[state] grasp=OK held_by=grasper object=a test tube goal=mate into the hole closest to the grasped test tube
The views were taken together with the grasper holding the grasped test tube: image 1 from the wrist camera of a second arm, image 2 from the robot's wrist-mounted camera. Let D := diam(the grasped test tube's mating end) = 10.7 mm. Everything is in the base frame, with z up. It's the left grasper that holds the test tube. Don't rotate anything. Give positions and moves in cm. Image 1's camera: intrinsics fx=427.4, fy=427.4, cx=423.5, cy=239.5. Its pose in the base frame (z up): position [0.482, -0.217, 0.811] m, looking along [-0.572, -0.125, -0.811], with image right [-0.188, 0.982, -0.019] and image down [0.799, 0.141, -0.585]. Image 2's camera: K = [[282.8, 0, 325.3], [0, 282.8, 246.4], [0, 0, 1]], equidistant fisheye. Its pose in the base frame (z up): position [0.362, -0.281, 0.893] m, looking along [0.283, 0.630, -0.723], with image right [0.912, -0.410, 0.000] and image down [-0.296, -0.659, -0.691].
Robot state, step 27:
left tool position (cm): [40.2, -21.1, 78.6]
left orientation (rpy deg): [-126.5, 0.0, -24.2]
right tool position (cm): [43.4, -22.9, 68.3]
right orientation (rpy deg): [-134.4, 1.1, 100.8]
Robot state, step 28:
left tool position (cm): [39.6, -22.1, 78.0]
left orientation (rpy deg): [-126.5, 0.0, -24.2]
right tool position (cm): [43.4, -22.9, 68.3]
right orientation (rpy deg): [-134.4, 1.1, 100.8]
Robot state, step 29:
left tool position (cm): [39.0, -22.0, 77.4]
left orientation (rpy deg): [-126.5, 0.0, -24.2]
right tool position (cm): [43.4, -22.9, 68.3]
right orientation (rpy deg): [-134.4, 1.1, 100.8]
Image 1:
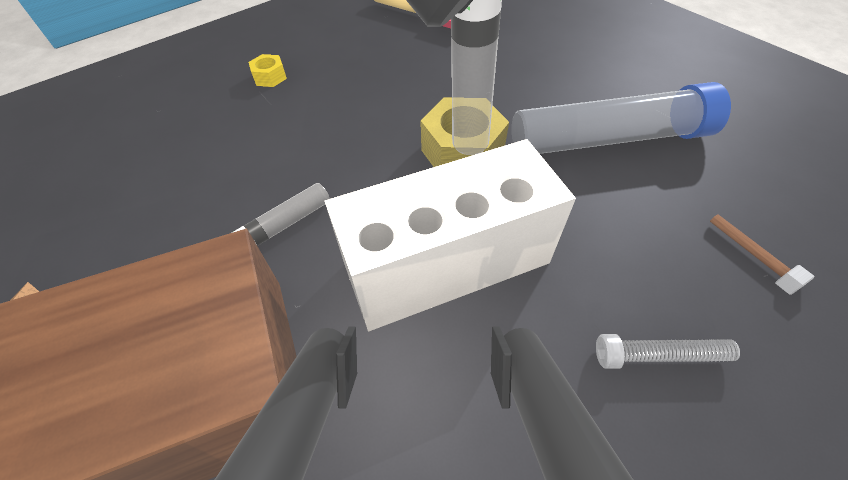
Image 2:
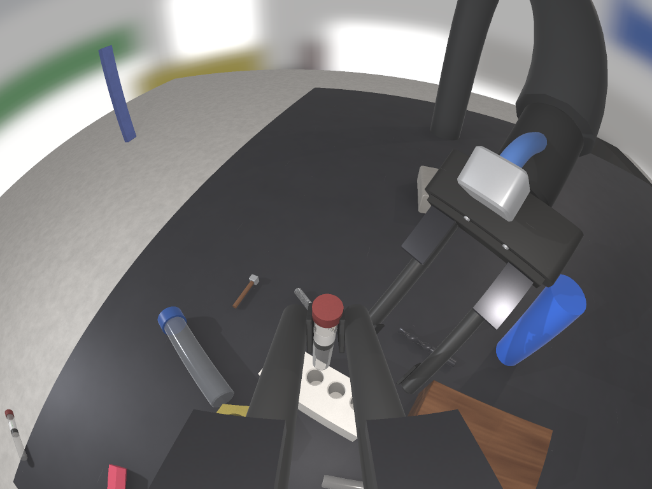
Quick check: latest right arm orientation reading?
[-134.4, 1.1, 100.8]
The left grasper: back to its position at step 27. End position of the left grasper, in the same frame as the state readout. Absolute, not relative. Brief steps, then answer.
Now at [39.0, -22.0, 77.4]
Move by [1.2, 0.9, 1.2]
x: 39.0 + 1.2 = 40.2
y: -22.0 + 0.9 = -21.1
z: 77.4 + 1.2 = 78.6
Answer: [40.2, -21.1, 78.6]
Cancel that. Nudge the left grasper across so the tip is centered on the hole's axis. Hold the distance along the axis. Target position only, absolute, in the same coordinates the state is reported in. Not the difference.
[38.6, -21.8, 77.4]
